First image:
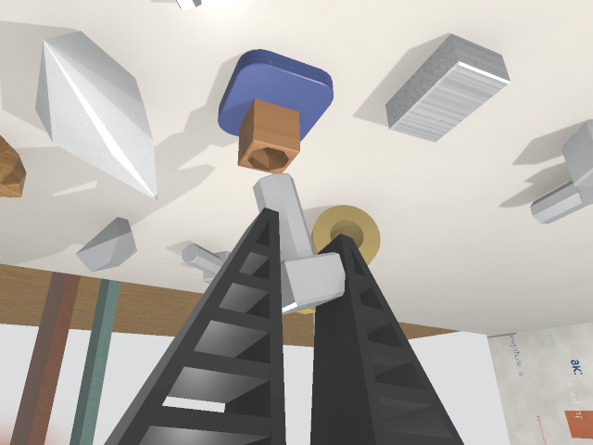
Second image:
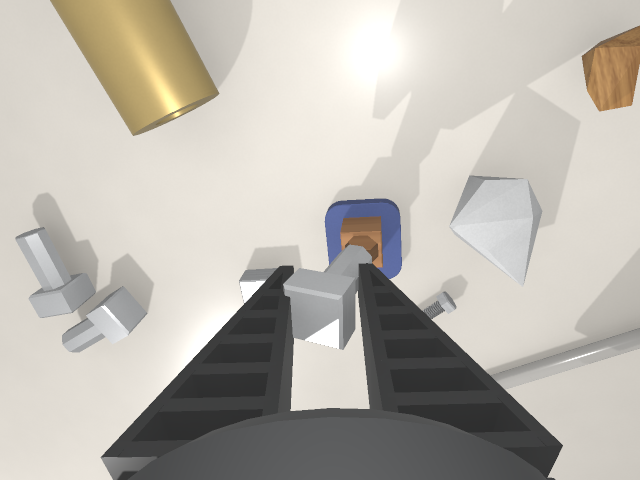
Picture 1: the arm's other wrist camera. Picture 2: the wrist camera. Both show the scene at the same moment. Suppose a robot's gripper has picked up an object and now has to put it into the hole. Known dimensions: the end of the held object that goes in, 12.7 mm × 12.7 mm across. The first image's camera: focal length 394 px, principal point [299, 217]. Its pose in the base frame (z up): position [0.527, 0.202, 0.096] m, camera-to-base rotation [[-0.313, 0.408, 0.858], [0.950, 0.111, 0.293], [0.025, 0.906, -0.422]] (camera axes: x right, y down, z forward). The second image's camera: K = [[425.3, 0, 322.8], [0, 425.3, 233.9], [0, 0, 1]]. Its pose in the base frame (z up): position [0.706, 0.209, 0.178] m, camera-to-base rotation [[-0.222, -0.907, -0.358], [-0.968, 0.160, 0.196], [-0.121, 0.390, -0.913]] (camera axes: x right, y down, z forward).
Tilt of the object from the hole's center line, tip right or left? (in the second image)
right
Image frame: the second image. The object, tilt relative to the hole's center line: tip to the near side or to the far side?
near side
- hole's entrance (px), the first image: [268, 159]
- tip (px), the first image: [272, 182]
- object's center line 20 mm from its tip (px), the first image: [288, 239]
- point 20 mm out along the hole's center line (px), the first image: [267, 213]
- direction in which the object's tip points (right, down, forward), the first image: [-0.27, -0.92, 0.29]
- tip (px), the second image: [356, 260]
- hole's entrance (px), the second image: [361, 250]
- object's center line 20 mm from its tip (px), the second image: [337, 285]
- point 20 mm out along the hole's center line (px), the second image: [359, 274]
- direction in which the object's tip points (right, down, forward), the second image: [0.39, -0.38, 0.84]
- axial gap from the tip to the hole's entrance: 0.8 cm
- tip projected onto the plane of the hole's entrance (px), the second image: [357, 250]
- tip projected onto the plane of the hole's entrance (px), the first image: [272, 160]
